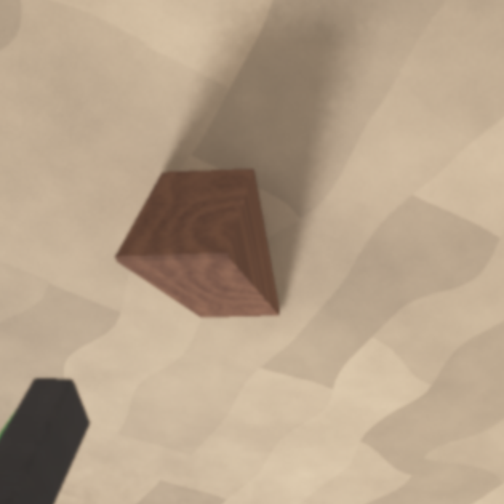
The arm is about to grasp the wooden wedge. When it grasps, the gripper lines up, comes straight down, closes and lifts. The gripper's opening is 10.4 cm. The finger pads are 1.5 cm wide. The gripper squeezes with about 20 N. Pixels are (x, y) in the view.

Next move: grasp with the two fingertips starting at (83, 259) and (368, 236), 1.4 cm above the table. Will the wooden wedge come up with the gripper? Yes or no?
Yes
